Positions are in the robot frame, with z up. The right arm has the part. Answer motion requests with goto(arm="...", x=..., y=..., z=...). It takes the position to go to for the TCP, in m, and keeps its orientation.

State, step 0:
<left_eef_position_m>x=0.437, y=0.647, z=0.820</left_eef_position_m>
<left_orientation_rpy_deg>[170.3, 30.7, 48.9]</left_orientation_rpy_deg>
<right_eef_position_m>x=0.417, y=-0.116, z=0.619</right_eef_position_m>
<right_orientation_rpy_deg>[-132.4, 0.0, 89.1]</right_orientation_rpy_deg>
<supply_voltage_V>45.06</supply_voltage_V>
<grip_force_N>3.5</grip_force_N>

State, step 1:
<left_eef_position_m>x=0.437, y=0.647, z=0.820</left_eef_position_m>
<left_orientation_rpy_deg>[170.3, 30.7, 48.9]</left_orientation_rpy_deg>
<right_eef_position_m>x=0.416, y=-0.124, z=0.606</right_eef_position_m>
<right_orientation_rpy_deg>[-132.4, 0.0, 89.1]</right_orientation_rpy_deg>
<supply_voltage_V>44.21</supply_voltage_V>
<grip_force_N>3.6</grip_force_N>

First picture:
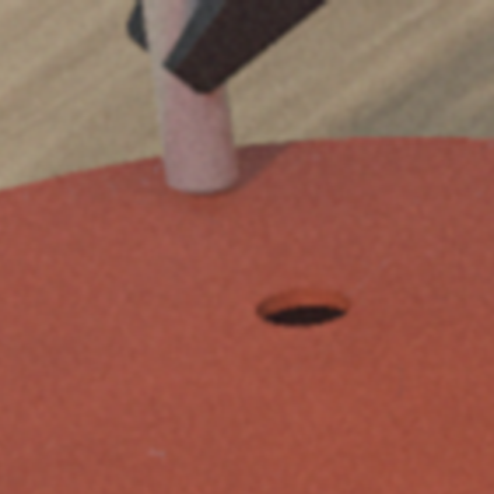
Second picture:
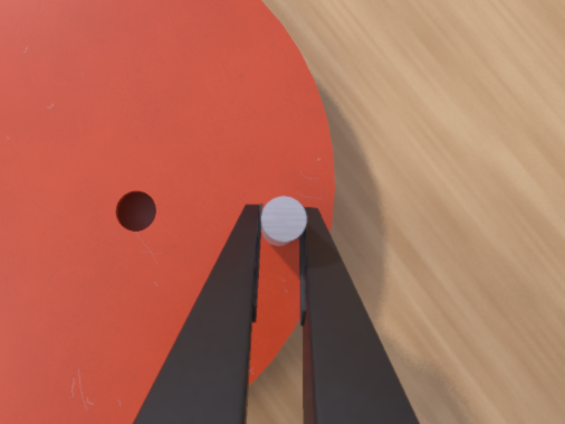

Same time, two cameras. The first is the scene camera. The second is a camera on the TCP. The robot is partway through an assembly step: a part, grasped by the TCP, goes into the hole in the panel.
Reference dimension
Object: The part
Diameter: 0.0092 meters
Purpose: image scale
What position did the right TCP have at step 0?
x=0.417, y=-0.116, z=0.619
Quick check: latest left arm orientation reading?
[170.3, 30.7, 48.9]
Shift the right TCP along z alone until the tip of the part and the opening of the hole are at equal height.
goto(arm="right", x=0.416, y=-0.124, z=0.604)
